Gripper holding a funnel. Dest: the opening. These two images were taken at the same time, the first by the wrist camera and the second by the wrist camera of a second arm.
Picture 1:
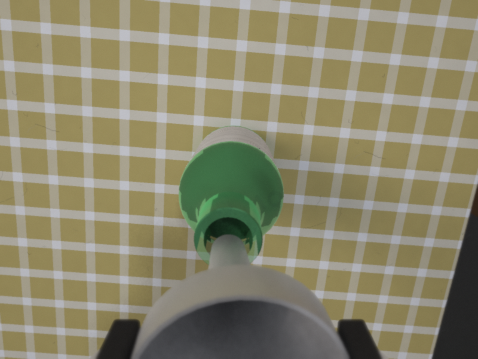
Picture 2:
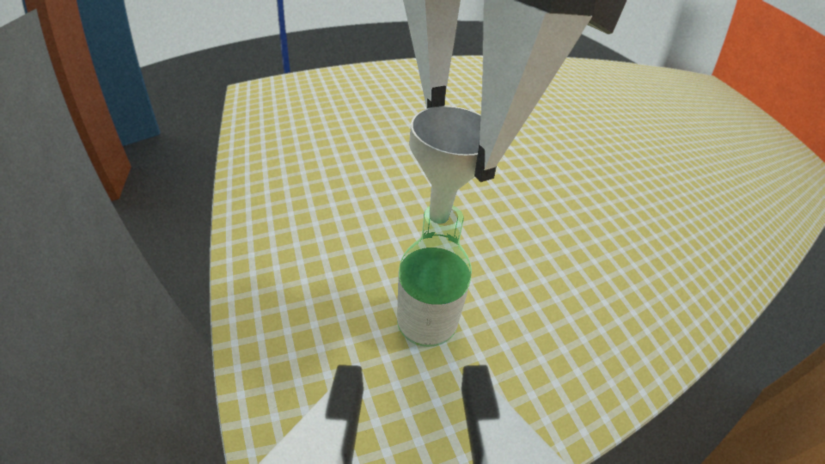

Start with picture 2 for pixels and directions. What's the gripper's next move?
Tilt the funnel's back end 2 deg left and 3 deg away from the camera, pivoting on its tip. Shift the funnel 3 mm right and 2 mm away from the camera. Then slide it straight in.
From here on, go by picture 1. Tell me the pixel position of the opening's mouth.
[228, 240]
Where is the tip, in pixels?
[228, 250]
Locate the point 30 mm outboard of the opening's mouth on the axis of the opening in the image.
[224, 293]
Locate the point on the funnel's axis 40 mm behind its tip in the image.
[235, 332]
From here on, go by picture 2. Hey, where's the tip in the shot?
[439, 216]
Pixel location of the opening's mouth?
[443, 215]
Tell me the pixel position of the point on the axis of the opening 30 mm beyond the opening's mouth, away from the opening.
[450, 171]
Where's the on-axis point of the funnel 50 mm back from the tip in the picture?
[453, 140]
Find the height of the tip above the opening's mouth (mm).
1 mm
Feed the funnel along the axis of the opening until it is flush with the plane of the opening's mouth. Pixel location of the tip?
[438, 217]
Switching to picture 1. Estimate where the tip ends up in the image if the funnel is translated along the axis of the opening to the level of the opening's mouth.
[228, 249]
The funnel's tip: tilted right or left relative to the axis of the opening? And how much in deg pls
Left, 4 deg
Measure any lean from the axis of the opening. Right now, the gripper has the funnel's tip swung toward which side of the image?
Left
